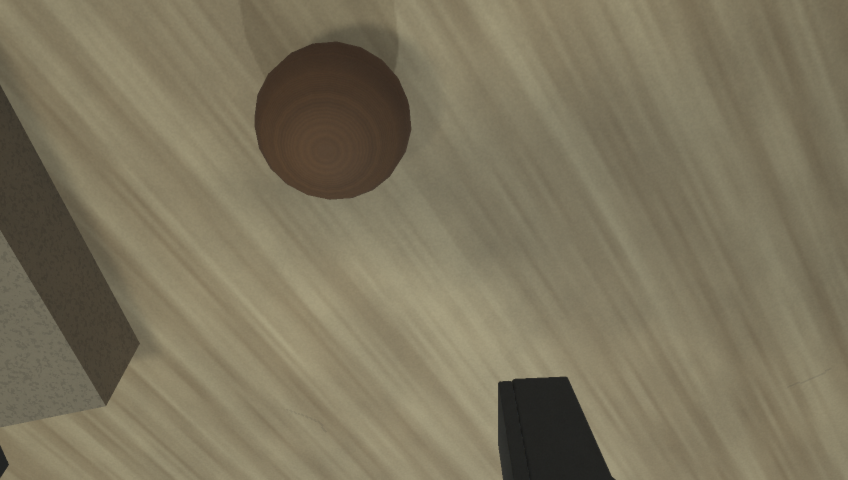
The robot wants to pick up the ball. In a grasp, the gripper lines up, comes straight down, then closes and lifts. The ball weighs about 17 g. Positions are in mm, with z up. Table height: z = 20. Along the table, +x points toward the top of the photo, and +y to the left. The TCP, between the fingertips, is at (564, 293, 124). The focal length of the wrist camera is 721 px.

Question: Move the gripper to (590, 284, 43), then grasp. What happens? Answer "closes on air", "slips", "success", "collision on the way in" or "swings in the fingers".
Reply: success

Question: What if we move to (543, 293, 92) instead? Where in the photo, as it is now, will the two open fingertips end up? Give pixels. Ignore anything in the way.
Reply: (102, 397) and (477, 381)
